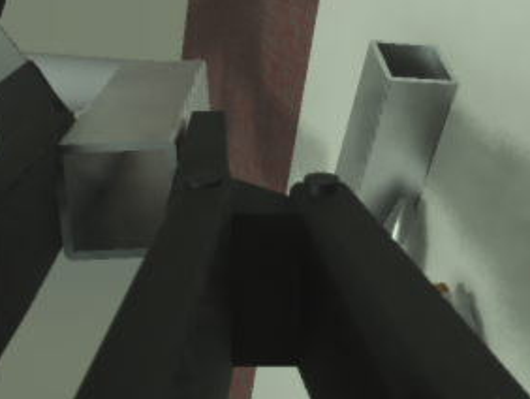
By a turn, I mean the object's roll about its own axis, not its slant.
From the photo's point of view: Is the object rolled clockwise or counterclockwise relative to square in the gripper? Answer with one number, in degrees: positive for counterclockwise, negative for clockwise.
3.7
